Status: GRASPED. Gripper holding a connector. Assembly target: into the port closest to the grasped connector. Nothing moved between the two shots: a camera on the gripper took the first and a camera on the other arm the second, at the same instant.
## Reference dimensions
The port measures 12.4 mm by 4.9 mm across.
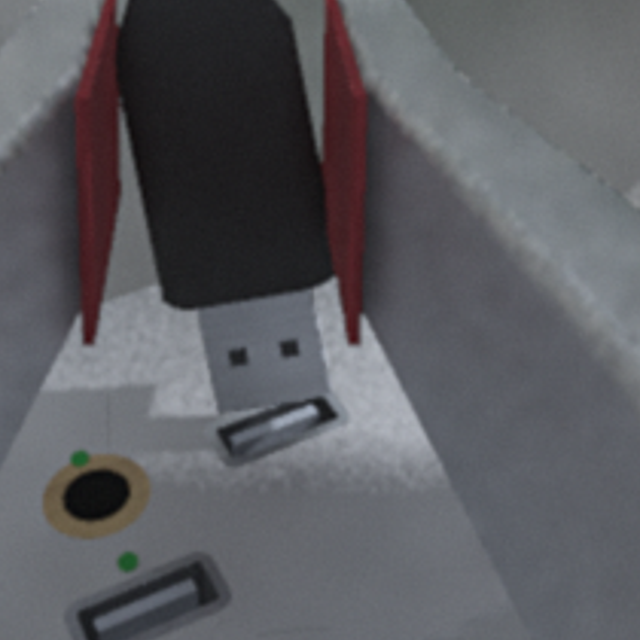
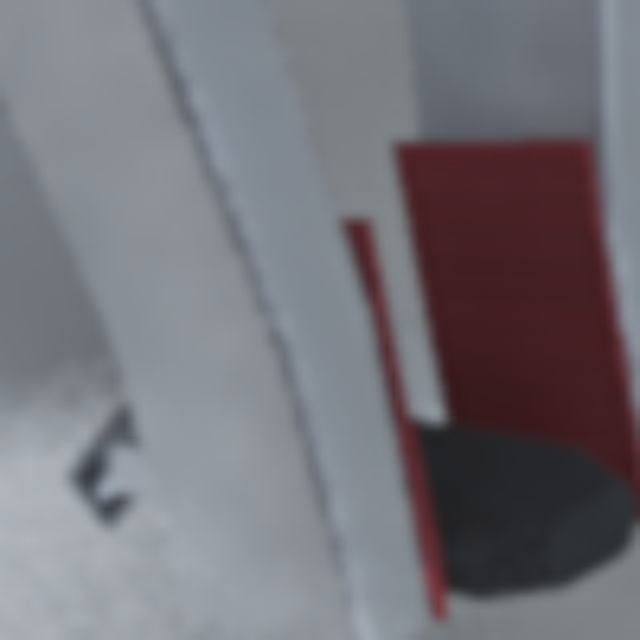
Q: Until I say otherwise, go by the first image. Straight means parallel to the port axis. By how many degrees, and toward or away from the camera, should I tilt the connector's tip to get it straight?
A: 18 degrees, away from the camera.
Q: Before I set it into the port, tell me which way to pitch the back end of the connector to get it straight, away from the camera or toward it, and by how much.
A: Toward the camera by 18°
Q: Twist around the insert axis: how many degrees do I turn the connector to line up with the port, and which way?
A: 24°, counterclockwise
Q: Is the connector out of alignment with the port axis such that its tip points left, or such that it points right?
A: right
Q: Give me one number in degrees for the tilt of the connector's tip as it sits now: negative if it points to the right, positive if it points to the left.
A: -6°
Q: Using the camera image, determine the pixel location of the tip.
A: (275, 396)
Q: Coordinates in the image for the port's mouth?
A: (277, 424)
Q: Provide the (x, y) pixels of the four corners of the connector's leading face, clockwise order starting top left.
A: (219, 397), (331, 378), (332, 396), (217, 415)
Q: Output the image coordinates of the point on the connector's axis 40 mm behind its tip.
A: (198, 22)
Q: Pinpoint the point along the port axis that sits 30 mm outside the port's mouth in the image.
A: (254, 182)
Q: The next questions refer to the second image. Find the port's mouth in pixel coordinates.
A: (131, 451)
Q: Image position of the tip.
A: (157, 446)
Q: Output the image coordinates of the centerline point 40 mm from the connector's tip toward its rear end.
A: (546, 526)
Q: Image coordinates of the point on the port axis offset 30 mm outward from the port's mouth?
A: (361, 408)
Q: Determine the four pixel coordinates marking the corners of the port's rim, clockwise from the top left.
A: (154, 383), (186, 426), (107, 519), (74, 477)
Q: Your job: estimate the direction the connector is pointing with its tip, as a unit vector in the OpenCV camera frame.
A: [-0.76, -0.16, 0.63]
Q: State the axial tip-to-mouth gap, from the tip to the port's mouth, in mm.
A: 3.7 mm
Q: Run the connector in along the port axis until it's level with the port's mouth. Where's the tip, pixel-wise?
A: (131, 451)
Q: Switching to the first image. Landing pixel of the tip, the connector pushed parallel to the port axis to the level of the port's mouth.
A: (277, 424)
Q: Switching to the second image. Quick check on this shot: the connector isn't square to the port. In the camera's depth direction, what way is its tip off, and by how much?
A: Toward the camera, 10°
